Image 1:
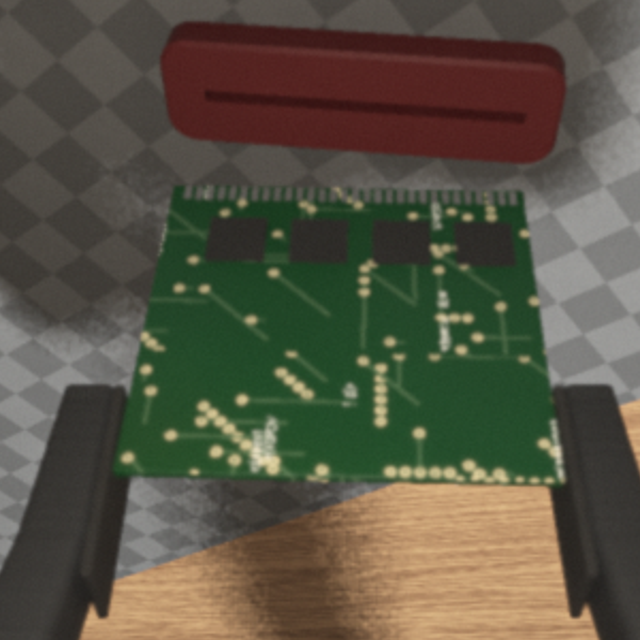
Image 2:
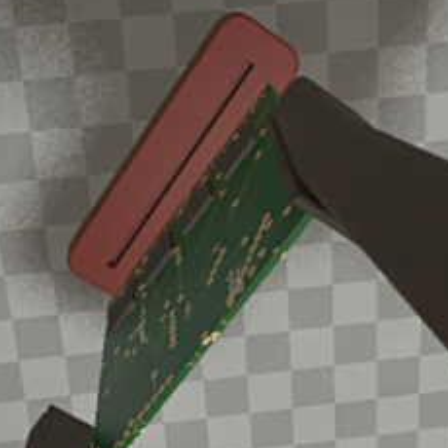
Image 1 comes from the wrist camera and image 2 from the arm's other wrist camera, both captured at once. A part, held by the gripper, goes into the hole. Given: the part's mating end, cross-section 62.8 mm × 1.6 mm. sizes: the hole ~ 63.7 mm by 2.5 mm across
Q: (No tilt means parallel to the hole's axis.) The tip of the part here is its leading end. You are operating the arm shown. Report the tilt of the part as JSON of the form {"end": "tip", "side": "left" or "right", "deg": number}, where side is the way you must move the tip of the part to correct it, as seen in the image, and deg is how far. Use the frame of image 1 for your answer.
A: {"end": "tip", "side": "right", "deg": 5.1}
